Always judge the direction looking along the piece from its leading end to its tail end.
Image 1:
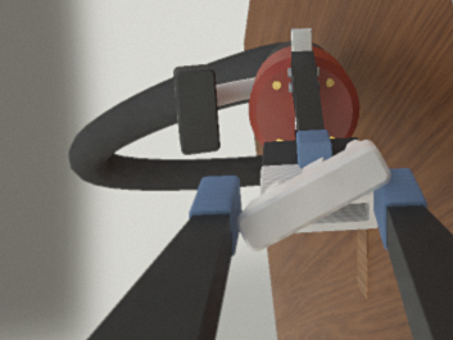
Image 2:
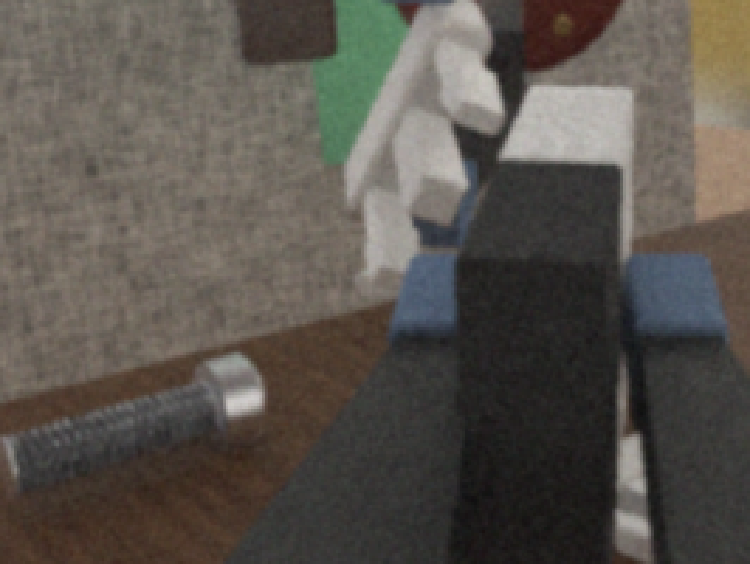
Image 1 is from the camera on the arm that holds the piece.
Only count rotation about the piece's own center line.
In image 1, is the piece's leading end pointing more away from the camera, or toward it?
Away
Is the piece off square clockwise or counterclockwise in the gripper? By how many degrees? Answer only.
Clockwise, 26.0°
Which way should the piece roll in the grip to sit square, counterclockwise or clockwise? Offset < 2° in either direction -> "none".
Counterclockwise
